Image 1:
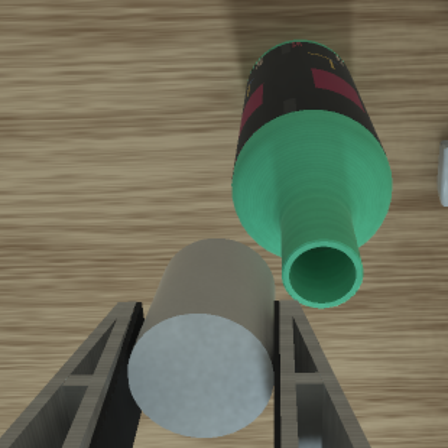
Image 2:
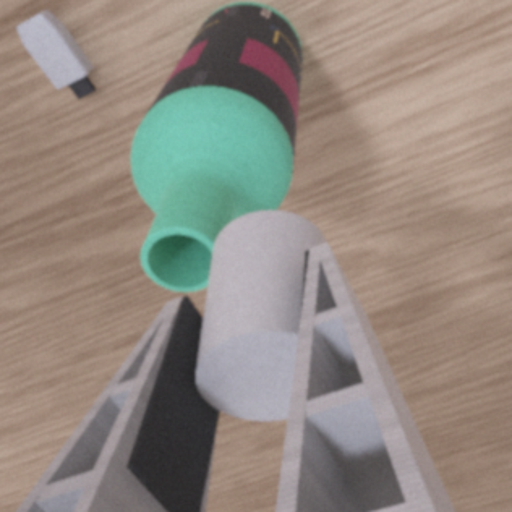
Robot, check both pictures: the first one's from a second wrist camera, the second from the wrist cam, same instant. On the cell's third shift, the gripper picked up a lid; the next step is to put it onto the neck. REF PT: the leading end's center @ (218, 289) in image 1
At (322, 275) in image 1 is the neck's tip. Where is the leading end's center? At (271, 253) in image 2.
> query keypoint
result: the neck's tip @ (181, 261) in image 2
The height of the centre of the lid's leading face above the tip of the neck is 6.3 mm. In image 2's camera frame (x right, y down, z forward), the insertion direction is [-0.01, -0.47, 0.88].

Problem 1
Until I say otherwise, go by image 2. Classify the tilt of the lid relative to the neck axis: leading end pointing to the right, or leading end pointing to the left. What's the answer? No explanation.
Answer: Left
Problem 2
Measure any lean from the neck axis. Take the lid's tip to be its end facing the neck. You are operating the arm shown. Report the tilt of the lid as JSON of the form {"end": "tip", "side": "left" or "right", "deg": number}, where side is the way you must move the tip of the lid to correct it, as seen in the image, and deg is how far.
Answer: {"end": "tip", "side": "right", "deg": 4.5}
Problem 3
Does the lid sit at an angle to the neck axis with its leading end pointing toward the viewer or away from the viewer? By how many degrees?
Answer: 5.0° toward
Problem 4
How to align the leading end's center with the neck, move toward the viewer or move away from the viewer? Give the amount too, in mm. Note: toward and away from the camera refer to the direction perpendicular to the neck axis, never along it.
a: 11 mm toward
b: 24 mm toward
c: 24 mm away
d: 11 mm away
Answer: d
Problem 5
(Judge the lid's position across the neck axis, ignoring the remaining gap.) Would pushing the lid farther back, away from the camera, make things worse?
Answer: No
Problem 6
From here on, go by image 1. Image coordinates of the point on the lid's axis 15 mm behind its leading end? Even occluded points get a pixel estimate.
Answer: (209, 335)
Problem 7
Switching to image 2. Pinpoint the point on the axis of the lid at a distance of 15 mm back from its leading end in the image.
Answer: (269, 320)
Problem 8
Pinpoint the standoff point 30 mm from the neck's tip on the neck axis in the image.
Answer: (139, 389)
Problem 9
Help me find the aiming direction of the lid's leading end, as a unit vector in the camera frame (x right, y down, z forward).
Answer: [-0.06, -0.56, 0.83]
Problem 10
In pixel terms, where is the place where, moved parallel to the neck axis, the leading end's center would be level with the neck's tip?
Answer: (273, 232)
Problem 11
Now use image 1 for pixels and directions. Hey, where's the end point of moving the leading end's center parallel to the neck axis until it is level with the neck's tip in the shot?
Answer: (221, 270)
